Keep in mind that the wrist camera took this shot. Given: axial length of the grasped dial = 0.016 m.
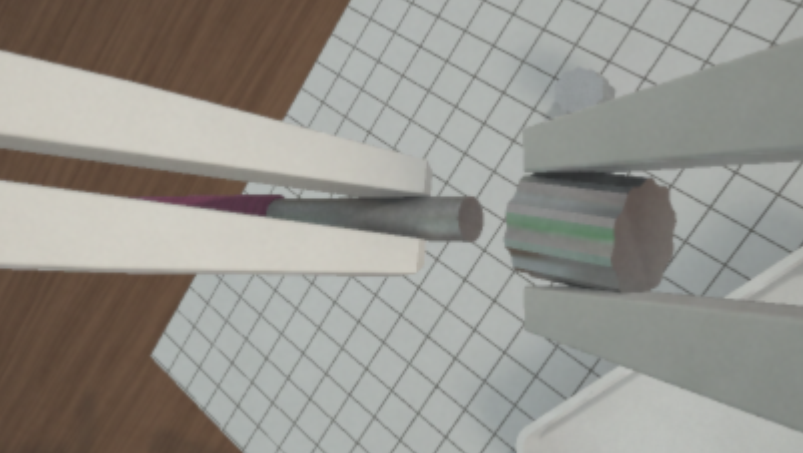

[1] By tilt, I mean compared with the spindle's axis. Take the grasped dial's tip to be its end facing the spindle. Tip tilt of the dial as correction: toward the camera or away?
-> As correction, the tip should be tilted 4.9° toward the camera.
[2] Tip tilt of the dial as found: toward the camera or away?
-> As found, the tip is tilted 4.9° away from the camera.
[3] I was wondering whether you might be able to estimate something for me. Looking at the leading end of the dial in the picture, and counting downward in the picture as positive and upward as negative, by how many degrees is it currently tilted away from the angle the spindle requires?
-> -7.8°
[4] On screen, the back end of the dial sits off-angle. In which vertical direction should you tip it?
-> Up
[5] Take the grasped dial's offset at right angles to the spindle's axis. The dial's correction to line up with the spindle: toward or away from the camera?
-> Away
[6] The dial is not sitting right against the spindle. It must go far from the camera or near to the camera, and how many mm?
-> Far from the camera, by 10.2 mm.
